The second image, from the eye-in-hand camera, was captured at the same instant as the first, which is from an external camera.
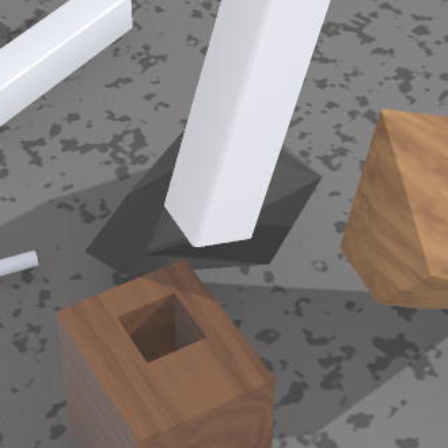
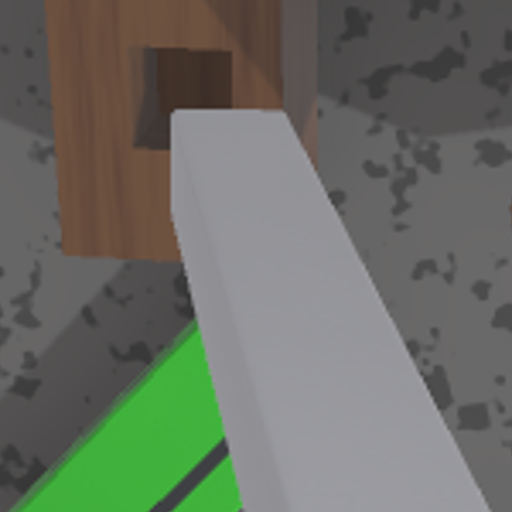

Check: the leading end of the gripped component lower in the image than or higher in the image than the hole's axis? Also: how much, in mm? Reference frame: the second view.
lower, 1.1 mm

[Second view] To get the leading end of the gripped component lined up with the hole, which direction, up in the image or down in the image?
up

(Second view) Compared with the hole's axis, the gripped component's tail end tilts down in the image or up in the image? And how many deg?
down, 1°

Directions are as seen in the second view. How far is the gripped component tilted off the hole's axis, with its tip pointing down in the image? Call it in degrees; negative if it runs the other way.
-1
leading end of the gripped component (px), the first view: x=207, y=220
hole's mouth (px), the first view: x=161, y=327
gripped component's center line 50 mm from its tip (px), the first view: x=266, y=27
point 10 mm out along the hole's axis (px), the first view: x=160, y=298
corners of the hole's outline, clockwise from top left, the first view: x=116, y=317, x=174, y=292, x=206, y=337, x=147, y=363
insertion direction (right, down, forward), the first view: [0.05, 0.75, 0.66]
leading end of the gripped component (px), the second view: x=228, y=165
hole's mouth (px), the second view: x=180, y=100
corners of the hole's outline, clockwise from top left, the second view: x=126, y=45, x=231, y=50, x=233, y=153, x=131, y=148
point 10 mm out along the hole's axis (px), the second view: x=167, y=117
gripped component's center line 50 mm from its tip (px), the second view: x=280, y=305
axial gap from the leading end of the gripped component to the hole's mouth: 29.6 mm
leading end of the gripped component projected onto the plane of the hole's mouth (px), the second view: x=261, y=108
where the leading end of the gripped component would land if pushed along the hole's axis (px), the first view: x=207, y=309

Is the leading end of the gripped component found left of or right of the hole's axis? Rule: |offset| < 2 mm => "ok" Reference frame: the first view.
right

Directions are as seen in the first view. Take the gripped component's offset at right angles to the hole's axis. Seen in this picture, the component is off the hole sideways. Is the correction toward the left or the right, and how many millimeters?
Toward the left, 10.9 mm
